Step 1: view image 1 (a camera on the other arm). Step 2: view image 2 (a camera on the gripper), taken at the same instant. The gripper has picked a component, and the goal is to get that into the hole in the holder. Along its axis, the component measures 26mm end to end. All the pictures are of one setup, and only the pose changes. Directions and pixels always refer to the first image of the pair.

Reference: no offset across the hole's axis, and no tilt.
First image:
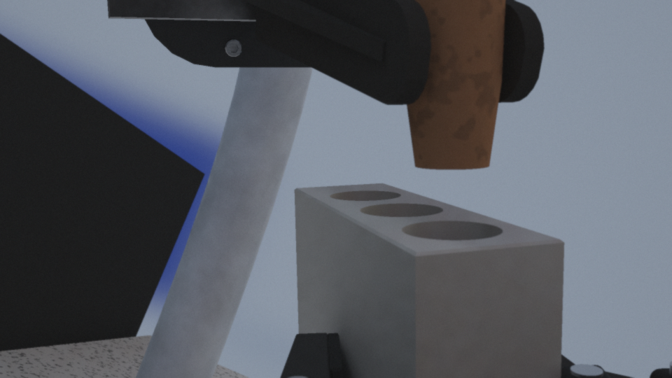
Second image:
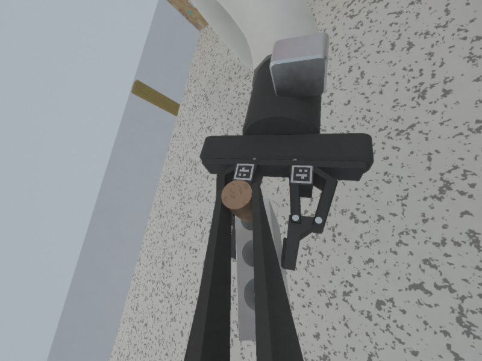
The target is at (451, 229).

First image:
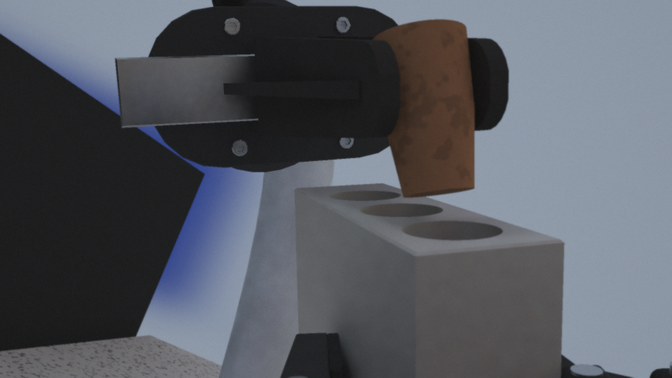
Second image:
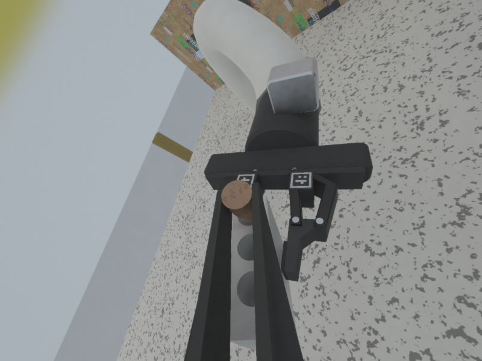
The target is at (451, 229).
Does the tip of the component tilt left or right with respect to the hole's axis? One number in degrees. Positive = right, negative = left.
+7
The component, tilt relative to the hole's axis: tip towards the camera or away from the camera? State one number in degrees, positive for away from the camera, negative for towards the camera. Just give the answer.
-12

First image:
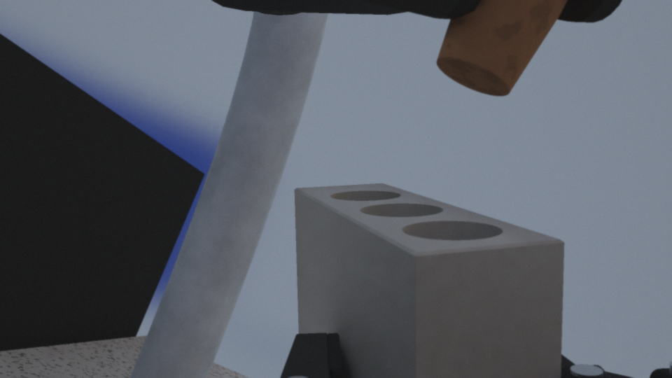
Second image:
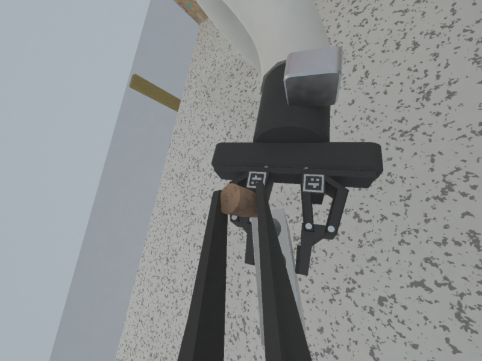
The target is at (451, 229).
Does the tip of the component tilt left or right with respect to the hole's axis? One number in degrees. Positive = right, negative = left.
-24
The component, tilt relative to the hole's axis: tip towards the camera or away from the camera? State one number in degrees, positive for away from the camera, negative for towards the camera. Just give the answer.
-17

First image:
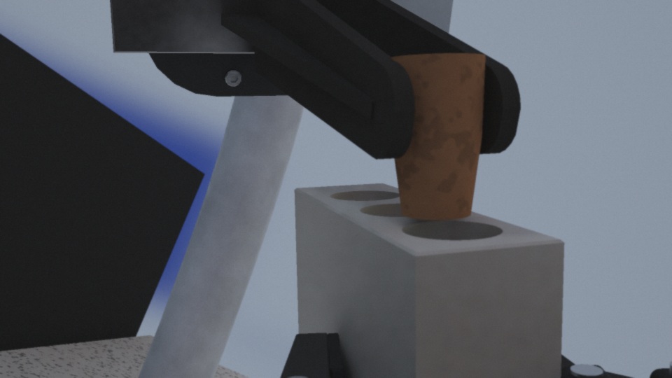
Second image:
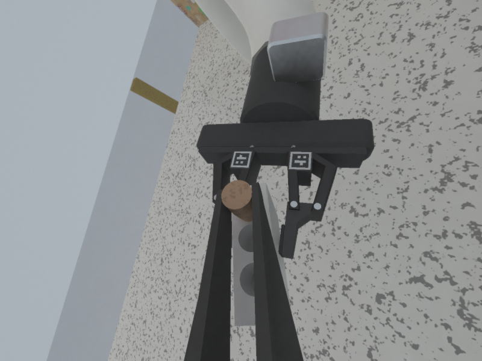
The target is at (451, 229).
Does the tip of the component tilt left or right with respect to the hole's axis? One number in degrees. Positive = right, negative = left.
0
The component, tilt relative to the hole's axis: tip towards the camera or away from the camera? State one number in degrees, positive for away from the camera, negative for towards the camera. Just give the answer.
0

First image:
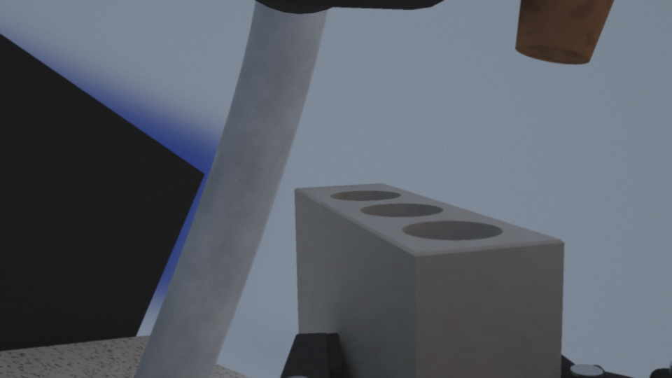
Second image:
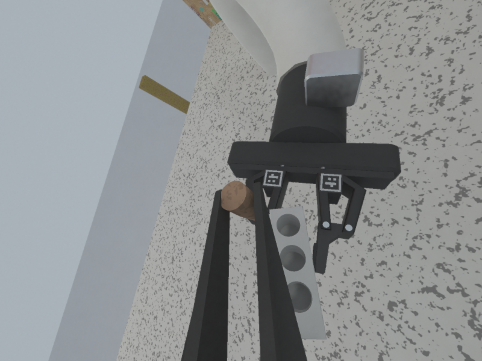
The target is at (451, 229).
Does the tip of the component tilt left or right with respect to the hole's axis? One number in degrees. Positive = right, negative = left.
-13
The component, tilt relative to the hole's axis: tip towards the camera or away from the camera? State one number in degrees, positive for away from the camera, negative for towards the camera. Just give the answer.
-8
